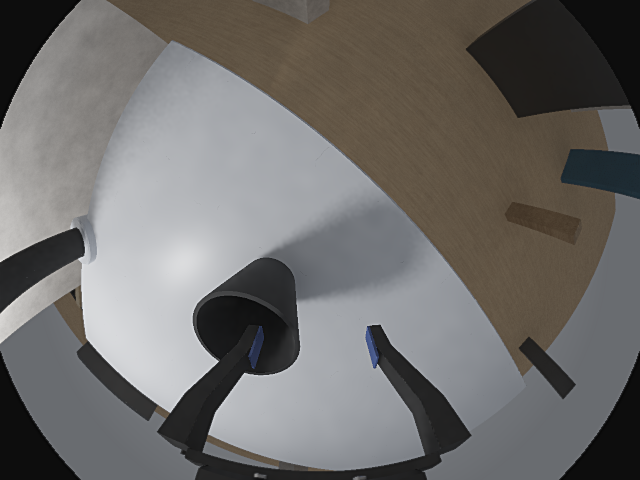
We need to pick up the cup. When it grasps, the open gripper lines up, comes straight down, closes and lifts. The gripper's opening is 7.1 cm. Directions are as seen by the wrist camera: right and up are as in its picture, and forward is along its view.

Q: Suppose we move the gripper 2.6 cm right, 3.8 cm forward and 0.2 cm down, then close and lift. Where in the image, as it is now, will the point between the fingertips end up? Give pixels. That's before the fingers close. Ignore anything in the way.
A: (346, 316)

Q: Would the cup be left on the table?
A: Yes
